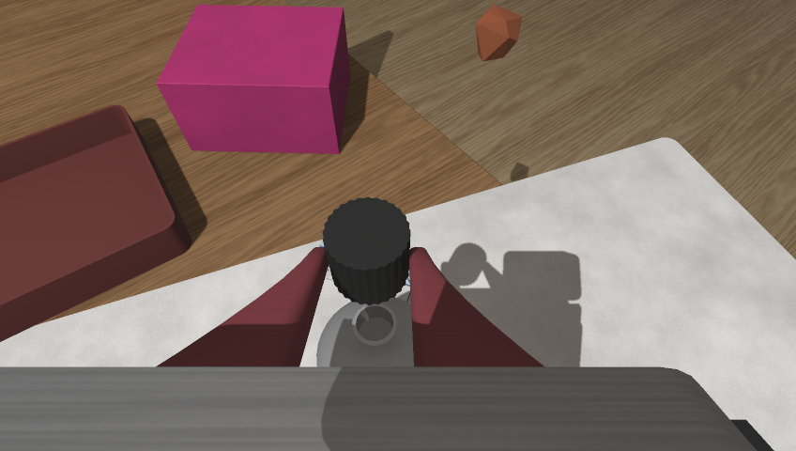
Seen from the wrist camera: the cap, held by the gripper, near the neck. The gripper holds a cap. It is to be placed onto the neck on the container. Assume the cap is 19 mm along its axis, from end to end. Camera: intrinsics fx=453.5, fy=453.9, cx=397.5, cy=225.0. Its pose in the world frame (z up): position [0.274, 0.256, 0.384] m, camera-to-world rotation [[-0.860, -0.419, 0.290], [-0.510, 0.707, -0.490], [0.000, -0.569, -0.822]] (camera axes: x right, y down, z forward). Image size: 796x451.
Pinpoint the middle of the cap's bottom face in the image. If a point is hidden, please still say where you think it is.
[370, 269]
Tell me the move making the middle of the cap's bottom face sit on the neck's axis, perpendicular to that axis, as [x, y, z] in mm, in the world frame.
[3.1, -3.3, 0.0]
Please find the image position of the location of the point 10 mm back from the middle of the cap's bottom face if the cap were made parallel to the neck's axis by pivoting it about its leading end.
[368, 250]
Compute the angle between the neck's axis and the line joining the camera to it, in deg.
23
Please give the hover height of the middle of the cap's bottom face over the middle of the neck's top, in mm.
47
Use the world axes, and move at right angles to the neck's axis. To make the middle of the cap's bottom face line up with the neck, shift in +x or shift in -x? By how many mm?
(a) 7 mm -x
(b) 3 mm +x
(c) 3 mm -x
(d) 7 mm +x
b
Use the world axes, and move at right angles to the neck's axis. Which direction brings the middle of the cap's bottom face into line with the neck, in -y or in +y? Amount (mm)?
3 mm -y
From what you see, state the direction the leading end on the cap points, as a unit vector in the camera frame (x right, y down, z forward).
[0.00, 0.57, 0.82]
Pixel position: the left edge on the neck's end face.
[351, 325]
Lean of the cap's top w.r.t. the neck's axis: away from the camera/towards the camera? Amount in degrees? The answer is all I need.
0°
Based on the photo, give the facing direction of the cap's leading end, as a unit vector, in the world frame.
[0.00, 0.00, -1.00]
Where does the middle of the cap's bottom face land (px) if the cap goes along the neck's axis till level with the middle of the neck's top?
[377, 334]
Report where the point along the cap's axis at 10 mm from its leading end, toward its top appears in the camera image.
[368, 250]
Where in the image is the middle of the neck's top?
[374, 323]
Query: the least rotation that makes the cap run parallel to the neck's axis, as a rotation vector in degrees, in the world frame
[0, 0, 0]
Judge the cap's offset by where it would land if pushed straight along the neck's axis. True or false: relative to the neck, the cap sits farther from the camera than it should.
False
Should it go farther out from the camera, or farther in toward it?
Farther out from the camera, 4 mm.
